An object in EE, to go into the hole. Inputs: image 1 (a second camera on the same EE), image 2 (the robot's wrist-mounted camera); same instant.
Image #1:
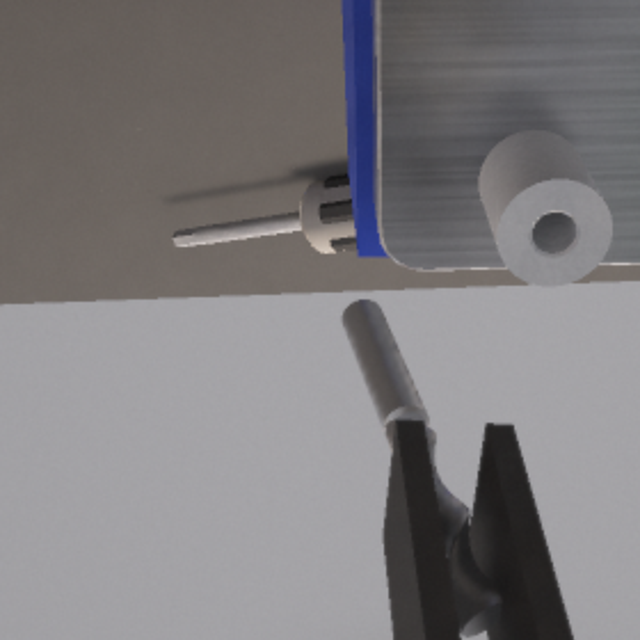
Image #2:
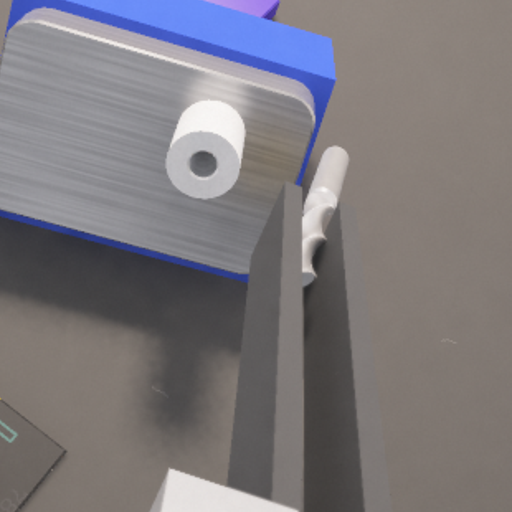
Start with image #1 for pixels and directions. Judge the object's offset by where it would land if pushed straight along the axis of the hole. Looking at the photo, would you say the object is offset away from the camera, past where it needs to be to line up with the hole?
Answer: Yes
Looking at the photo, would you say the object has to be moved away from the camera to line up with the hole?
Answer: No
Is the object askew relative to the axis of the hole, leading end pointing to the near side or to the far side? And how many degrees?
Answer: Near side, 5.0°
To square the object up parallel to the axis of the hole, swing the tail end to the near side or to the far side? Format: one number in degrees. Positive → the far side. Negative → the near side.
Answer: -5.0
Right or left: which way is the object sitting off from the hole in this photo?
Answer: left
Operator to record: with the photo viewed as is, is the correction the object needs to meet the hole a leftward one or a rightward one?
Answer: Rightward
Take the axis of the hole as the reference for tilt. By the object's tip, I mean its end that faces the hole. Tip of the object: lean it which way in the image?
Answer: Right
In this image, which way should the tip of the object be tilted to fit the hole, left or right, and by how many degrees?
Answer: Right, 7.8 degrees
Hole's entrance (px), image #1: (554,234)
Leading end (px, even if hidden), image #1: (361,315)
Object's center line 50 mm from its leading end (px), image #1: (452,538)
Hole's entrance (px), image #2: (202,165)
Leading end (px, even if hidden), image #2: (335,158)
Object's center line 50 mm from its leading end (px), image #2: (307,247)
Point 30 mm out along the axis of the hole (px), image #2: (187,227)
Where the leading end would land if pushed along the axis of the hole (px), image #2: (335,155)
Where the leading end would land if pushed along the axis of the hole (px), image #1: (360,310)
